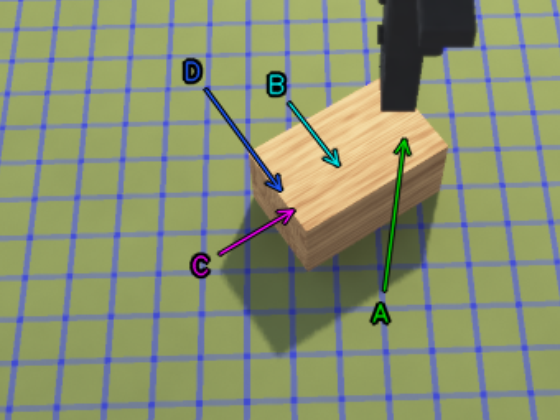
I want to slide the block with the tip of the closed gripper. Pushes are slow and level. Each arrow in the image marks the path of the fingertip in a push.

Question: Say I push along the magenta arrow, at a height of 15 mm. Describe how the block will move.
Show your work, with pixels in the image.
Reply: The push goes from (220, 253) to (292, 210).
In the image, it goes mostly right.
The center of mass is at (347, 172). Projected to the push's height, it's at (347, 177).
The push's line passes through the center of mass.
Pushing right, through the center of mass, slides it with almost no turn.
Answer: It slides along with almost no turn.
